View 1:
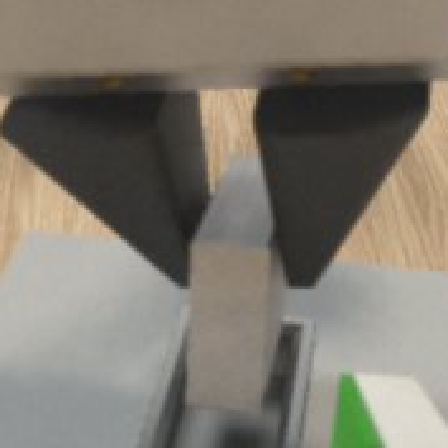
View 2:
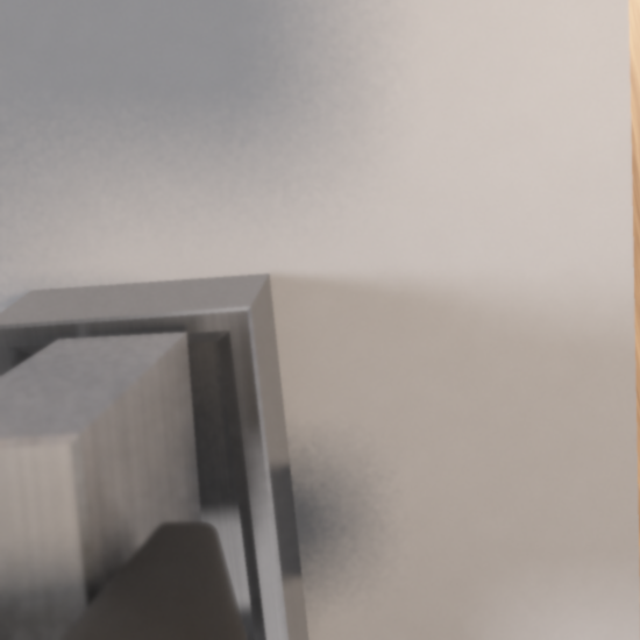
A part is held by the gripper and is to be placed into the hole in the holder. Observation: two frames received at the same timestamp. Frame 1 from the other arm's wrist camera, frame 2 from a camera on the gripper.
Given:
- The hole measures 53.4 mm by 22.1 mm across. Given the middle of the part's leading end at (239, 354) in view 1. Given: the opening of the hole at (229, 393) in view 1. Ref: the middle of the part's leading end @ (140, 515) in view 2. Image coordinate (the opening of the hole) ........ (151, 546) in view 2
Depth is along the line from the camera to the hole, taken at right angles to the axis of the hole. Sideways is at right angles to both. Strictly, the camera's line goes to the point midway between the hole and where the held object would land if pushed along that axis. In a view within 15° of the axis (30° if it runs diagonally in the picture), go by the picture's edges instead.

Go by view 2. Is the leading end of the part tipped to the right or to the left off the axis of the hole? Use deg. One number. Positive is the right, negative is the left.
3
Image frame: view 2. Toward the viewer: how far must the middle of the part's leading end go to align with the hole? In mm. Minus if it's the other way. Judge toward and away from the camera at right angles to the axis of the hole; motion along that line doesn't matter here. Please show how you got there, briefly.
View 2: leading end at (140, 515), hole at (151, 546)
View 1: leading end at (239, 354), hole at (229, 393)
Let g be the gap along the axis, d the offset away from view 2's camera, and s the offset to the right in view 2
s ≈ -3.0 mm
In view 2 it looks -2.9 mm out along the axis: 0.55 g + 0.84 d + 0.02 s = -2.9
In view 1 it looks 8.4 mm out along the axis: 0.79 g - 0.48 d - 0.37 s = 8.4
Solving: g = 5.1 mm, d = -6.7 mm
Answer: -6.7
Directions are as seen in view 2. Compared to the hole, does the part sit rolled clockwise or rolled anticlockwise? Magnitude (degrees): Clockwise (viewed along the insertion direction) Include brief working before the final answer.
Across its leading end, its midline runs from (83, 519) to (196, 510)
Matched to the hole, that would run from (83, 520) to (196, 509)
So it's rolled about 1° clockwise
Answer: 1 deg clockwise
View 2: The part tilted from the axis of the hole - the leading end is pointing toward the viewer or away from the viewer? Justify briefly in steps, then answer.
If it were straight, the part would be seen about 32° from end-on
It's seen about 28° from end-on
Its rear end leans 32 - 28 = 4° toward the viewer, so its leading end points away from the viewer
Answer: Away
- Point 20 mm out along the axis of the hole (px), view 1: (233, 314)
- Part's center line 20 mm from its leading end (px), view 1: (244, 270)
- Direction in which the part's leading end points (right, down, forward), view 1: [-0.02, 0.90, 0.44]
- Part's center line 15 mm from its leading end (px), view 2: (98, 574)
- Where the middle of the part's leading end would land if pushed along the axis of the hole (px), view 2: (151, 494)
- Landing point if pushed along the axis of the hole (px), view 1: (238, 373)
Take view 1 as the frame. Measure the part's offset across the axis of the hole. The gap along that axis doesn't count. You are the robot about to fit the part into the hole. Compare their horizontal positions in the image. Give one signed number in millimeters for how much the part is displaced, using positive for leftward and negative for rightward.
-1.7 mm
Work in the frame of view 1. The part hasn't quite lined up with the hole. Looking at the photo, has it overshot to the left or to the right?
It has overshot to the right.
